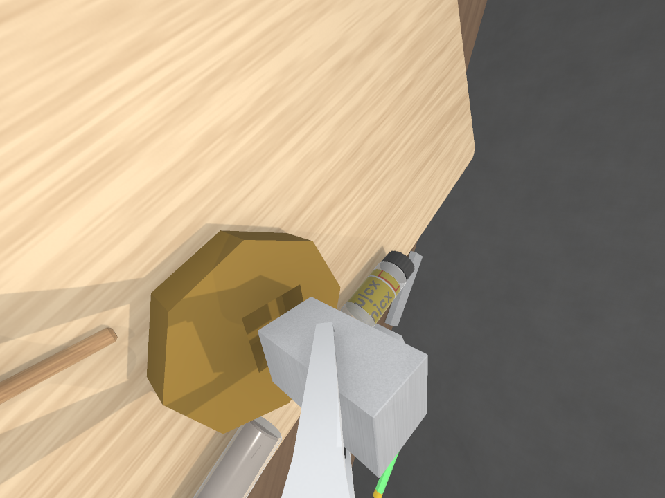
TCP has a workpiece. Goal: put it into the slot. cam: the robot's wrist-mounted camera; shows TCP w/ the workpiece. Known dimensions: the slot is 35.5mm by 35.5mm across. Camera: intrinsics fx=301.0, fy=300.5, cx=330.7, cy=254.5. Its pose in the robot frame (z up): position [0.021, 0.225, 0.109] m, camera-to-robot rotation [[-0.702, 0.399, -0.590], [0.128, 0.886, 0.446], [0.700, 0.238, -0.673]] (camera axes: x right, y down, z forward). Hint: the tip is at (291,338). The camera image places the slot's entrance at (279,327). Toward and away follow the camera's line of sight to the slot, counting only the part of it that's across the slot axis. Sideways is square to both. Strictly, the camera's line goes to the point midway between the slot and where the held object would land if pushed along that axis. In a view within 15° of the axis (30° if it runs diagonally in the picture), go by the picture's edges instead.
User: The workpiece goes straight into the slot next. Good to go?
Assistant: Yes. It's lined up and straight, so guide it straight in.
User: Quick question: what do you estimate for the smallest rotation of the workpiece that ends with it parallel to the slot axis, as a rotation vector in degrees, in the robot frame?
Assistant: [0, 0, 0]
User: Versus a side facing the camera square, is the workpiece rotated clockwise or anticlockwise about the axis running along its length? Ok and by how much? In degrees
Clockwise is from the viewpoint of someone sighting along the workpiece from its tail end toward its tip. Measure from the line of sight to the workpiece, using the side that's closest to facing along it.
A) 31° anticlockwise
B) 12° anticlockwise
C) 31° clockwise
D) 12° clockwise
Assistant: C
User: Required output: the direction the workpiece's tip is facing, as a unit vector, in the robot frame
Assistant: [0.00, 0.01, -1.00]
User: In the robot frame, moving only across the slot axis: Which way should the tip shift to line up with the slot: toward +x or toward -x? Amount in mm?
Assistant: -x, 1.2 mm
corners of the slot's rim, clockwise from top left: (241,318), (300,284), (310,335), (259,372)
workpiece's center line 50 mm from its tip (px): (370,392)
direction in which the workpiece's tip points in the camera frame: [-0.70, -0.23, 0.68]
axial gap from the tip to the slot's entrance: 11.8 mm
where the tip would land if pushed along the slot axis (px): (277,328)
